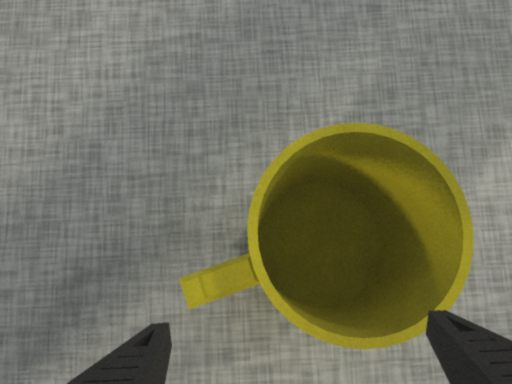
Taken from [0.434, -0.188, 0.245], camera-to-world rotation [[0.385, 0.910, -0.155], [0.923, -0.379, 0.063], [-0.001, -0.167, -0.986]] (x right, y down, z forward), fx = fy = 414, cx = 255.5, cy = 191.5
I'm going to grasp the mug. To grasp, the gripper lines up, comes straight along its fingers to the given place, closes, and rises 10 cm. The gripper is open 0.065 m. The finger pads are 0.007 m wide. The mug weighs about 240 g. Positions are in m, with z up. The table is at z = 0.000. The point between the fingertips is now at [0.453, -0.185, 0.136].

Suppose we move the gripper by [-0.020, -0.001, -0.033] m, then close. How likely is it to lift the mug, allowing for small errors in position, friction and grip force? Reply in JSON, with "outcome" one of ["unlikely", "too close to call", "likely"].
{"outcome": "too close to call"}

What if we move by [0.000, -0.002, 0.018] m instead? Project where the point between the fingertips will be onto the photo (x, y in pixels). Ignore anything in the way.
[297, 346]

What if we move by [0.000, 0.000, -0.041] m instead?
[287, 309]

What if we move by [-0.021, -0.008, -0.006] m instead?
[238, 262]

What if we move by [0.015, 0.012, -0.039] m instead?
[336, 337]

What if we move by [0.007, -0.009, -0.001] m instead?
[277, 369]

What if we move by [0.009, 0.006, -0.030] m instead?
[317, 334]

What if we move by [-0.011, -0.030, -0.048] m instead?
[198, 313]

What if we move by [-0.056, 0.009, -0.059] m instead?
[251, 167]
